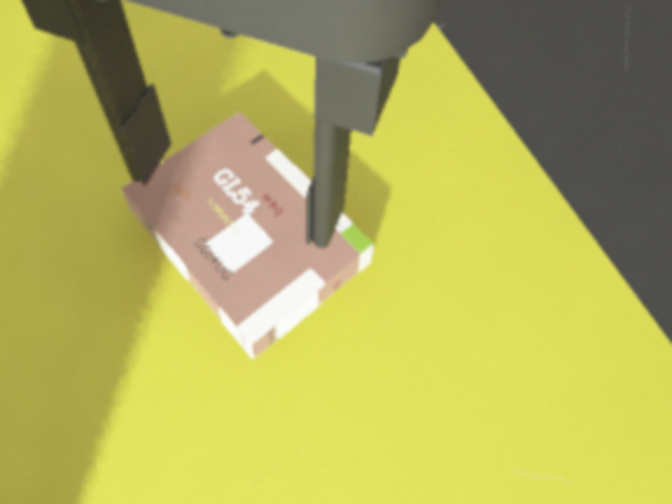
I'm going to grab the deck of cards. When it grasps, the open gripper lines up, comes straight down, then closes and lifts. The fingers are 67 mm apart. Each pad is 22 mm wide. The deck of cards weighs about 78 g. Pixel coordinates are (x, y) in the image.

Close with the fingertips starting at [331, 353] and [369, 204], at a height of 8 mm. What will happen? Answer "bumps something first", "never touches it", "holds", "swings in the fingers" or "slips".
slips
